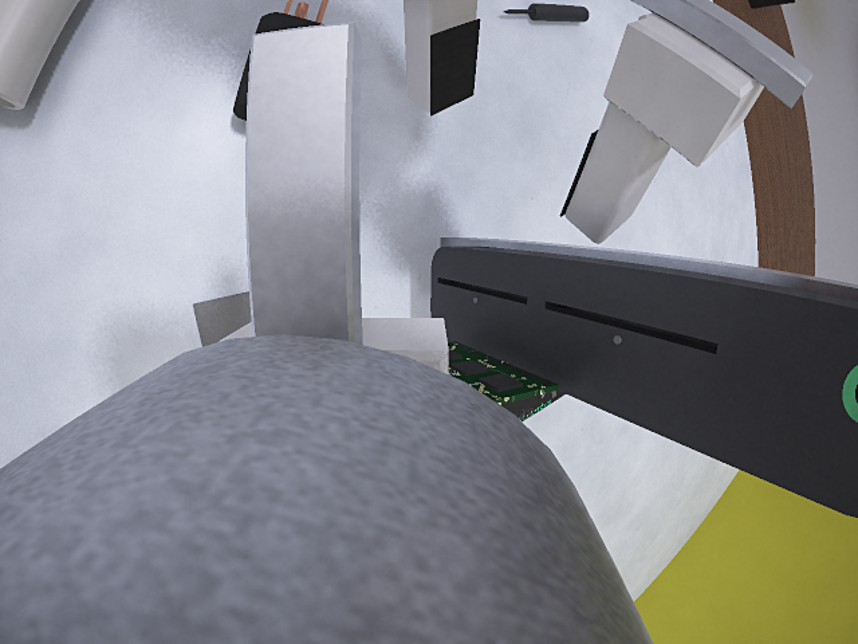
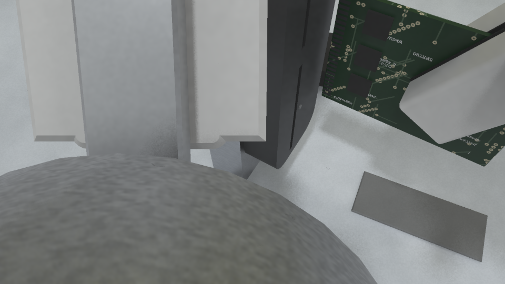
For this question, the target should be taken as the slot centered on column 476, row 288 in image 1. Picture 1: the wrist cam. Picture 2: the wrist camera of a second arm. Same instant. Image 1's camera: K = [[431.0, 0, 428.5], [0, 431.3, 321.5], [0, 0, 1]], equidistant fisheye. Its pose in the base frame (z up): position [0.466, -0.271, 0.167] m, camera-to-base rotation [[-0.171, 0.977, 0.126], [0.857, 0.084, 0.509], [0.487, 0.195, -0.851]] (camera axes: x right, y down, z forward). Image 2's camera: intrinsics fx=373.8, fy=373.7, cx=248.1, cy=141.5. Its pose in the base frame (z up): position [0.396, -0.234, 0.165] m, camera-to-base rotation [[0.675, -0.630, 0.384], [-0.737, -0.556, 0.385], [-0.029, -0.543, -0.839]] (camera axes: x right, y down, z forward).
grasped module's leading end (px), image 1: (499, 362)
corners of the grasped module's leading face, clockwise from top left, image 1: (456, 341), (557, 383), (556, 389), (456, 345)
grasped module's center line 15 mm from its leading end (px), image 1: (460, 369)
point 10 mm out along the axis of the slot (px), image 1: (450, 290)
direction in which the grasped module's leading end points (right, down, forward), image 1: [0.87, -0.08, 0.49]
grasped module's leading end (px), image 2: (330, 48)
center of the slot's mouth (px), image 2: (295, 113)
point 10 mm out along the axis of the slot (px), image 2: (318, 124)
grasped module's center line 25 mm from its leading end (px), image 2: (396, 74)
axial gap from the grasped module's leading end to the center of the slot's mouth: 2.4 mm
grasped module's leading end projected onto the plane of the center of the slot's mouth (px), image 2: (324, 46)
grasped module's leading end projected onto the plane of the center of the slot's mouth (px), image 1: (505, 361)
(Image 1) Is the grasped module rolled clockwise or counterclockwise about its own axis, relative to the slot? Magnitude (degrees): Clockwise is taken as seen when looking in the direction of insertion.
0°
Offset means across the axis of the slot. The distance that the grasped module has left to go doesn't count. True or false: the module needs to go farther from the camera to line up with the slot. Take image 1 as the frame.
True
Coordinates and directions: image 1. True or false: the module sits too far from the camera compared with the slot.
False
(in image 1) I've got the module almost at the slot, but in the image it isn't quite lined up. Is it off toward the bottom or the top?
bottom
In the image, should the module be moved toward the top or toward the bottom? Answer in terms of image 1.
Top
